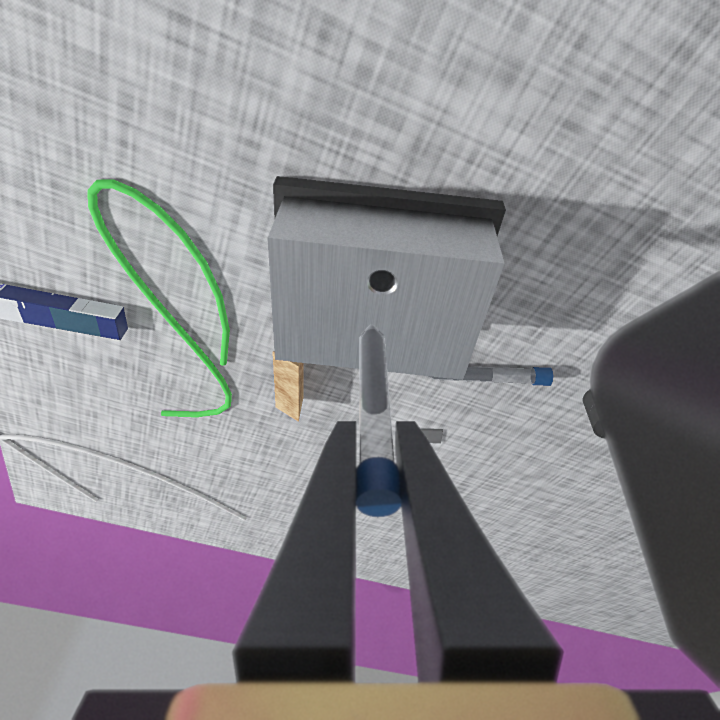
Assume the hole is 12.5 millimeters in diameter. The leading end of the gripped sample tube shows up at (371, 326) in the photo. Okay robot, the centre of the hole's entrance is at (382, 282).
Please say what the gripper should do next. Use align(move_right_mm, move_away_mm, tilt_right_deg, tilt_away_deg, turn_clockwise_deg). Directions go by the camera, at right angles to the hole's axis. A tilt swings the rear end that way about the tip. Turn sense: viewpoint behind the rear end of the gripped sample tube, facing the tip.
align(3.5, -1.8, -4, 8, 0)
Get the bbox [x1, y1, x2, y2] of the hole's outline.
[368, 271, 395, 293]
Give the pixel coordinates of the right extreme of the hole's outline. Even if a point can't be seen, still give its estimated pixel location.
(395, 283)
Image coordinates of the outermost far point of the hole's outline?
(381, 293)
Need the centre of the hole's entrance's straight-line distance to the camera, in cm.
22.2 cm
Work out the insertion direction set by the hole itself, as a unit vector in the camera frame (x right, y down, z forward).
[0.07, -0.69, 0.72]
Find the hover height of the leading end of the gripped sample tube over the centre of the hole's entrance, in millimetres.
30 mm
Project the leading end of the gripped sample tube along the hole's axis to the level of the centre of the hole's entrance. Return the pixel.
(374, 285)
